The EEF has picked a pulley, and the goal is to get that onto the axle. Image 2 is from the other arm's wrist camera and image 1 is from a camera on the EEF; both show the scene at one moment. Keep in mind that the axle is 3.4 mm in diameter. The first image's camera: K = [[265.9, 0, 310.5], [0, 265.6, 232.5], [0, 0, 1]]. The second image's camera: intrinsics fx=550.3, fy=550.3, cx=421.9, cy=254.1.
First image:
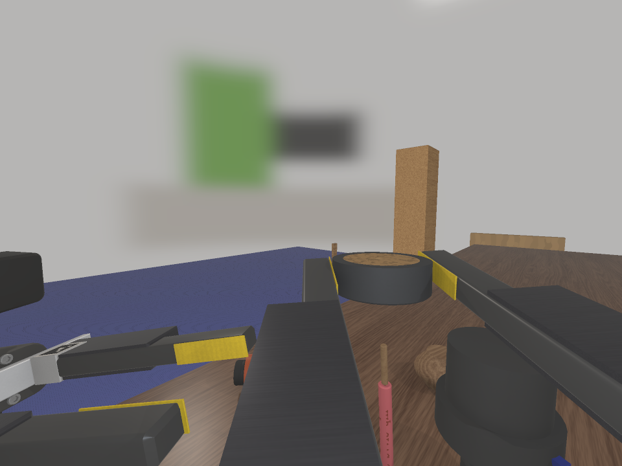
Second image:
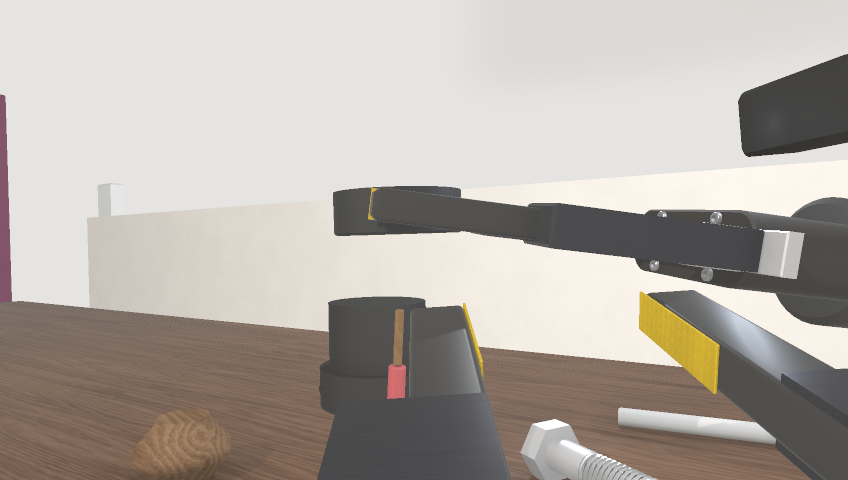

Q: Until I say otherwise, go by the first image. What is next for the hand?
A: Tilt the pulley's rear end 2.2 degrees left and 4.6 degrees to the near side, pivoting on its leading end. Shift the pulley 0.0010 m right and 0.0015 m to the near side. Then guide it straight on.
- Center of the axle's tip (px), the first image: [383, 344]
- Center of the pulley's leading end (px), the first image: [379, 289]
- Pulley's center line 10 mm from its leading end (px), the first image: [380, 269]
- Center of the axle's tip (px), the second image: [399, 309]
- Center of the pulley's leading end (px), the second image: [398, 234]
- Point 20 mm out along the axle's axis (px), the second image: [402, 255]
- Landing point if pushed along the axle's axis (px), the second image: [395, 309]
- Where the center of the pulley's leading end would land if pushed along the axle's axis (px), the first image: [381, 343]
